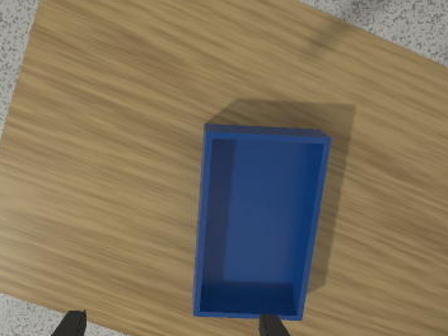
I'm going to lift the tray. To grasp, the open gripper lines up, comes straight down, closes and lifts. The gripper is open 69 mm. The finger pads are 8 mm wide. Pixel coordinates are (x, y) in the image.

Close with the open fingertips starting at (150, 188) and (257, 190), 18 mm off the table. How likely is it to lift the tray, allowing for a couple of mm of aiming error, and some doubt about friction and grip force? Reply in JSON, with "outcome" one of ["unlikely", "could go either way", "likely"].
{"outcome": "likely"}
